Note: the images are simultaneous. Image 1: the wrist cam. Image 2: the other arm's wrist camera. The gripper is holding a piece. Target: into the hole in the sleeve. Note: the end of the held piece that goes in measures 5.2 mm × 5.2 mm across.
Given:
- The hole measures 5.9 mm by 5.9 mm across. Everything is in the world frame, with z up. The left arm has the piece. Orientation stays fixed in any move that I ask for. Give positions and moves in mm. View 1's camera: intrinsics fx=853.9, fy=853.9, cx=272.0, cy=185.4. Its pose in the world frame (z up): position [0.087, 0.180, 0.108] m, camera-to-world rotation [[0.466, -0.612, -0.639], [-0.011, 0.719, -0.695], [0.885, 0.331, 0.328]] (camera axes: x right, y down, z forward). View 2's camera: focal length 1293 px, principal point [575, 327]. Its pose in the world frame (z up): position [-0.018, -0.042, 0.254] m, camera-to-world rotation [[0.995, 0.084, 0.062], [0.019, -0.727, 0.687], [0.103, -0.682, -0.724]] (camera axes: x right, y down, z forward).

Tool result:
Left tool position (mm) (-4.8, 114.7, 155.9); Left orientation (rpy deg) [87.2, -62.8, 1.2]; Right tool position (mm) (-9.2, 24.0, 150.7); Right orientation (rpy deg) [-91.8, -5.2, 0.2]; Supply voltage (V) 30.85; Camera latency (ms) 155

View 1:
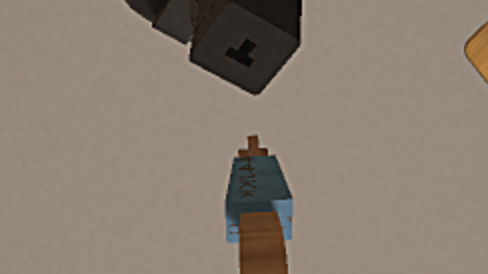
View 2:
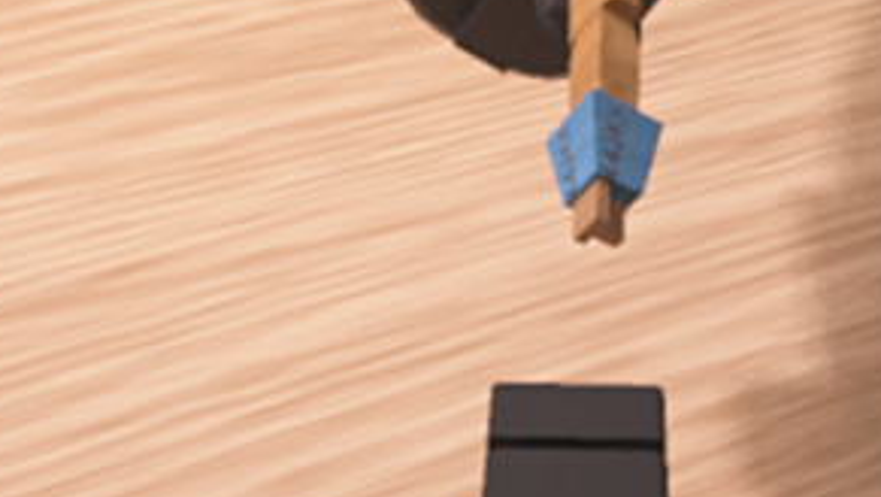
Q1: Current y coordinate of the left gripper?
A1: 114.7 mm
